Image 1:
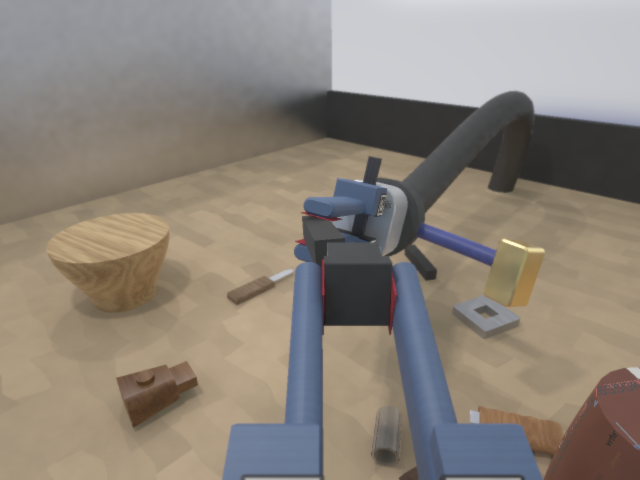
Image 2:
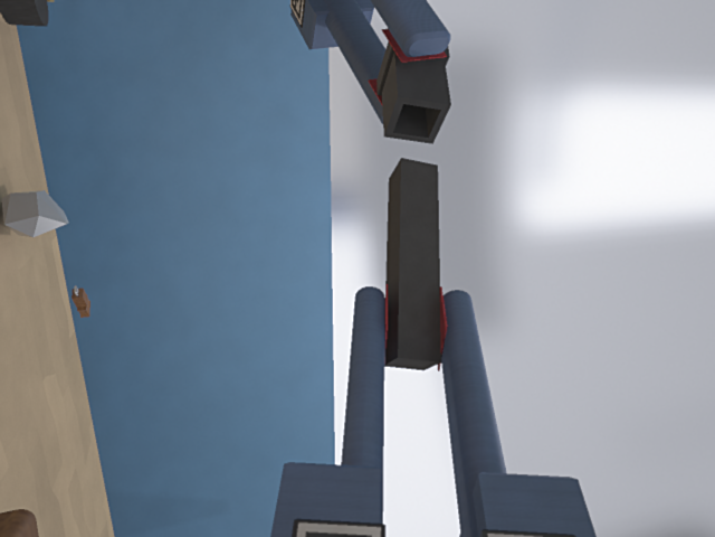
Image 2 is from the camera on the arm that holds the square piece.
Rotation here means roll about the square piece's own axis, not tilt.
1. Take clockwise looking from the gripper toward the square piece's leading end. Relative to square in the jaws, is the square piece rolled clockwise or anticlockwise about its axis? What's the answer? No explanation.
Clockwise
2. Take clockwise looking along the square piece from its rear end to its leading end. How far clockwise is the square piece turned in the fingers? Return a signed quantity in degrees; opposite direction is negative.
15.9
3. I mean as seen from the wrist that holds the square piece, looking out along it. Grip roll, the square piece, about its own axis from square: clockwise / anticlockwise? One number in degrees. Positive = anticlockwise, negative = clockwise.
-15.9
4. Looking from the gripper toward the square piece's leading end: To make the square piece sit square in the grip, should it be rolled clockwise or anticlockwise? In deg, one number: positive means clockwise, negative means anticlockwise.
-15.9
